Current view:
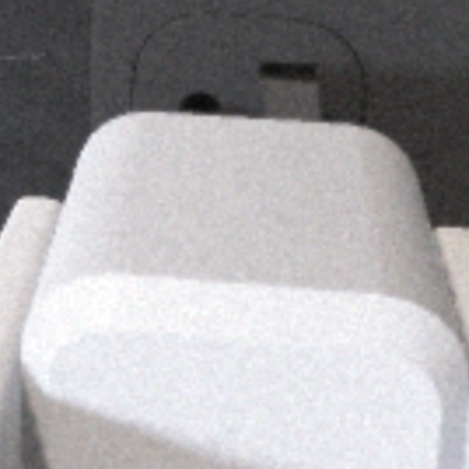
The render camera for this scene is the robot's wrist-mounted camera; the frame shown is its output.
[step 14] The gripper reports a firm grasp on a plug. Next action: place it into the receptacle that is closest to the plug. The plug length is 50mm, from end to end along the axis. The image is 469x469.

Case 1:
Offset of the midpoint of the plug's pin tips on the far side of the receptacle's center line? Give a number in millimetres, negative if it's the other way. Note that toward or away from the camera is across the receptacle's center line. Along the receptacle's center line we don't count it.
-0.2
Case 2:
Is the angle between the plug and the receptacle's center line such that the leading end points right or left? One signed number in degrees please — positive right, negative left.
0
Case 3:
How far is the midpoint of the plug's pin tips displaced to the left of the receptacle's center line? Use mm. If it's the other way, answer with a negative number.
0.0
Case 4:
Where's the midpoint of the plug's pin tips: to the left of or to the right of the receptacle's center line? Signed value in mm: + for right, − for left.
0.0
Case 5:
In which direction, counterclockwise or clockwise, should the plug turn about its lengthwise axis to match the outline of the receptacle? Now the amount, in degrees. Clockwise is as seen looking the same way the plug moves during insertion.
0°
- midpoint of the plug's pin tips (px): [246, 131]
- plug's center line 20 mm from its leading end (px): [244, 224]
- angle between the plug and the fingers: 10°
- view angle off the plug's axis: 28°
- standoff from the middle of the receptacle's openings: 4.0 mm
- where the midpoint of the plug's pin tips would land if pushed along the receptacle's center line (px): [246, 116]
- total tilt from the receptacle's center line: 0°
